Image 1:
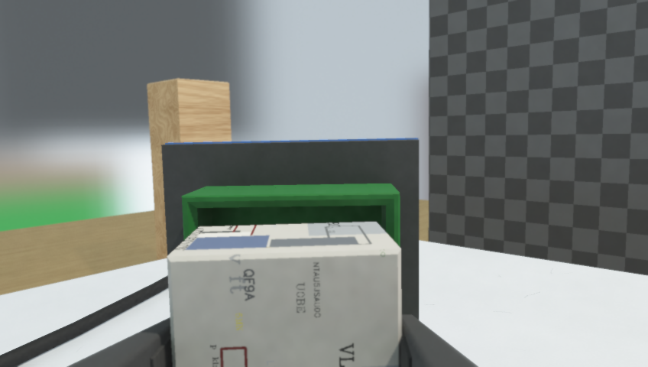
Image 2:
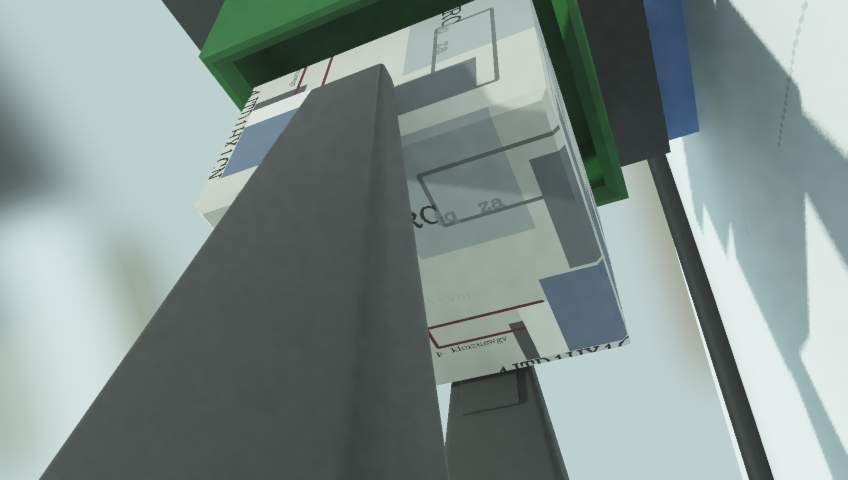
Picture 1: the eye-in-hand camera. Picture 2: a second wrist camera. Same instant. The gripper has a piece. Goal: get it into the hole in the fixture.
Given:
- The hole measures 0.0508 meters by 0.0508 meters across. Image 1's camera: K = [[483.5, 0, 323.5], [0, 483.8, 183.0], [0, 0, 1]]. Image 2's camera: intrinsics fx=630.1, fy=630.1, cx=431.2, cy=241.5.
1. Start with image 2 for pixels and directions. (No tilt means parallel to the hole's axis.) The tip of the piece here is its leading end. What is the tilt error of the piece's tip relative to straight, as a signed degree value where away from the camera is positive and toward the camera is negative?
+5°
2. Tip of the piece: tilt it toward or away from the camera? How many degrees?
Toward, 5°
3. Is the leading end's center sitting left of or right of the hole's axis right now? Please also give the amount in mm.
0 mm
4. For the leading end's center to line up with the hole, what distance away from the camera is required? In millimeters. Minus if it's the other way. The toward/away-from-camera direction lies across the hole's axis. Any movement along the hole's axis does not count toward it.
0
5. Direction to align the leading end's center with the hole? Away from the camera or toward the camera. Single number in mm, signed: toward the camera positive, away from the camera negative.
0
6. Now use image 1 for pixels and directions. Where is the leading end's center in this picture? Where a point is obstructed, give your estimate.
(290, 308)
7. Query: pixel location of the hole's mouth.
(292, 301)
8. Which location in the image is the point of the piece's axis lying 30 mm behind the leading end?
(288, 362)
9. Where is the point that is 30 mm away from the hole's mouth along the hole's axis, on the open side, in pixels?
(278, 350)
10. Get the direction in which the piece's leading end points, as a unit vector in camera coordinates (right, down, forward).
[-0.06, -0.10, 0.99]
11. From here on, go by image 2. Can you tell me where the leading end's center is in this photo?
(438, 151)
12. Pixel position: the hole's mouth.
(435, 135)
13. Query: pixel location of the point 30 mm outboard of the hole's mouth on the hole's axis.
(436, 264)
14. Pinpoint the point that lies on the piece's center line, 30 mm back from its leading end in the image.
(431, 276)
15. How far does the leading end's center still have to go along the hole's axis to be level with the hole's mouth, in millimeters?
5 mm
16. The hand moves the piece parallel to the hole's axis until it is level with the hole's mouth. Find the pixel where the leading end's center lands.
(437, 135)
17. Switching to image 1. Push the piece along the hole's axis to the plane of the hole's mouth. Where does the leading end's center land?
(292, 302)
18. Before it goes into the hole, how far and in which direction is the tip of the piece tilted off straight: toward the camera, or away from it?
2° away from the camera
